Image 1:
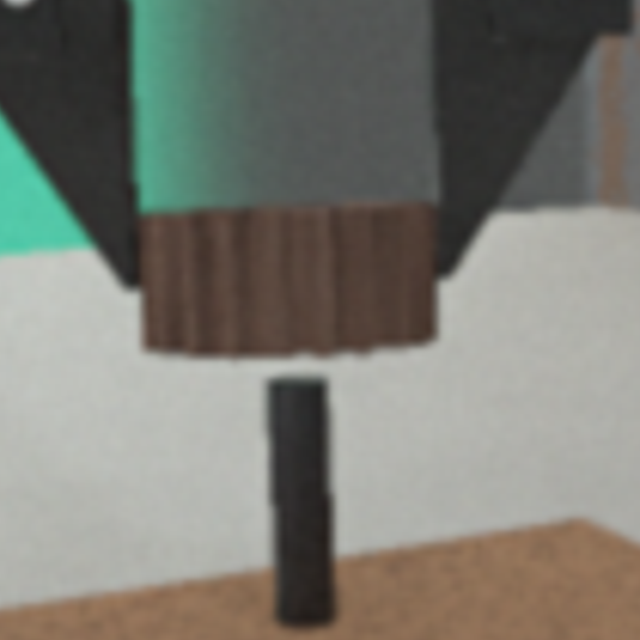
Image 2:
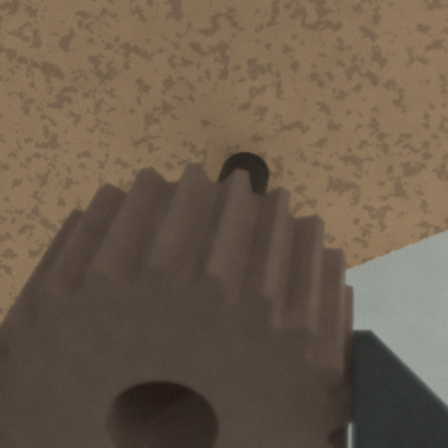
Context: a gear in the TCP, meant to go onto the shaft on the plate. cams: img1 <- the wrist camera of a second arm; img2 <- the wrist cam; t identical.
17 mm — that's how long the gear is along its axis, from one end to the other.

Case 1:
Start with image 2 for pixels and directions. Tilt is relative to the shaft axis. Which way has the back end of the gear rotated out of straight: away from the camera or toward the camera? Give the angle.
Away from the camera, 3°
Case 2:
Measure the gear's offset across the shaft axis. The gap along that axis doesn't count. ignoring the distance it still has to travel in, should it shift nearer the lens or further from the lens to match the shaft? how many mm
further from the lens, 4.8 mm
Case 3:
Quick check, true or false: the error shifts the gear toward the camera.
True
